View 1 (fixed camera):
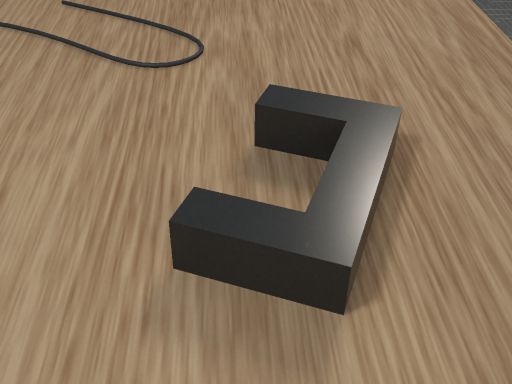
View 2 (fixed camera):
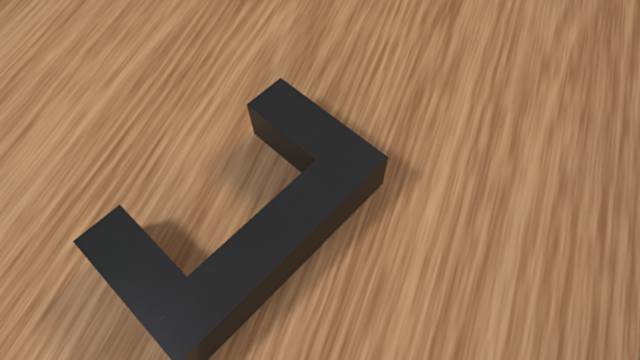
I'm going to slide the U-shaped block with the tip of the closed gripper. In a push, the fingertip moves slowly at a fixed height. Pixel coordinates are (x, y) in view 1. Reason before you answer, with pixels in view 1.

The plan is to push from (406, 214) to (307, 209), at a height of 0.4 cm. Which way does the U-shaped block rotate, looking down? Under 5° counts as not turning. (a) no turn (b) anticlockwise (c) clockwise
Center of mass: (317, 183)
Looking along the push, its line passes 1.0 cm left of the center of mass.
Pushing on the left turns it clockwise.
Answer: c
